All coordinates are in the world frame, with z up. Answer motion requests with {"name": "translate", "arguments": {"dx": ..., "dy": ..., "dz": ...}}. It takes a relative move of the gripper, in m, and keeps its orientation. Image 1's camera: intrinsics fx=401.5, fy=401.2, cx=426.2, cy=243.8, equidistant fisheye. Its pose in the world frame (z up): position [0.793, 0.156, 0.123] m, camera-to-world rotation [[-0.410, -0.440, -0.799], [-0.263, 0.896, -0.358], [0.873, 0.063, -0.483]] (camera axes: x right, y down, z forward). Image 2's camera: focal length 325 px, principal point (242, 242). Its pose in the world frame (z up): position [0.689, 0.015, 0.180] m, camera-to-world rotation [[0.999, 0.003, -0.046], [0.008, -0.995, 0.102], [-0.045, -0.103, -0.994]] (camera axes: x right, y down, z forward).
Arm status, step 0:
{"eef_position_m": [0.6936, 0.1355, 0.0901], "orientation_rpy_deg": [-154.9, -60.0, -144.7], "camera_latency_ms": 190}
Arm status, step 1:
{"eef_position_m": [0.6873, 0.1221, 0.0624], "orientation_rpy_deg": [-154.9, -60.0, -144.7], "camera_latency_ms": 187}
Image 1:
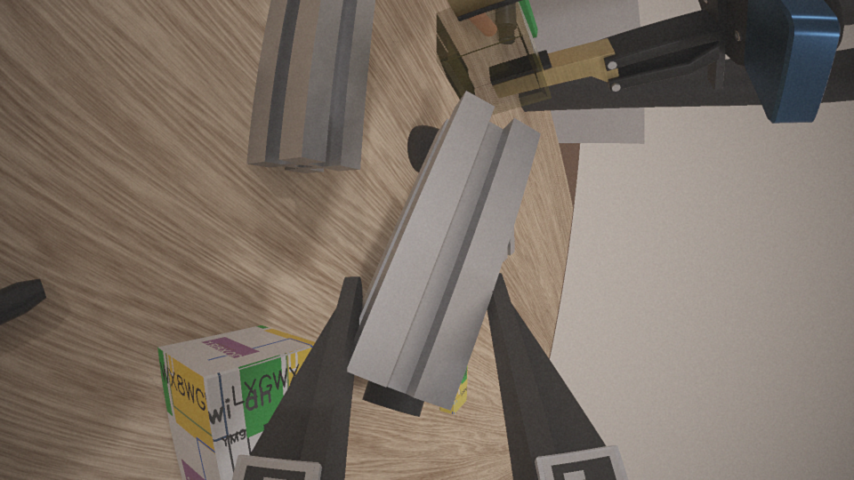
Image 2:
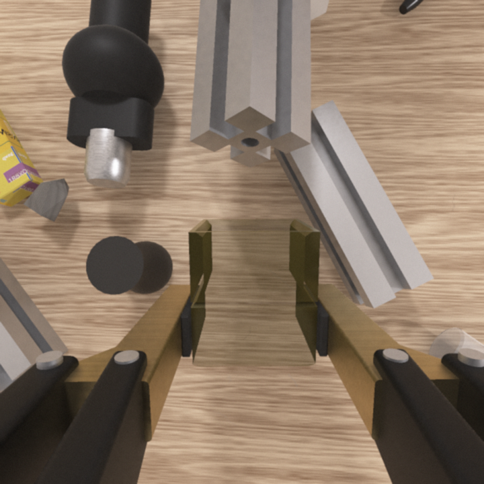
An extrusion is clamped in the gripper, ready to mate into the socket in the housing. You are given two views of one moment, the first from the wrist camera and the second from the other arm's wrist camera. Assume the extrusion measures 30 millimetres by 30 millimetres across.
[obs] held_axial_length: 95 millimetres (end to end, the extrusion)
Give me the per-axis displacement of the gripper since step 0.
[-0.0063, -0.0134, -0.0277]

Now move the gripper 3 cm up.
{"name": "translate", "arguments": {"dx": 0.0000, "dy": 0.0000, "dz": 0.0300}}
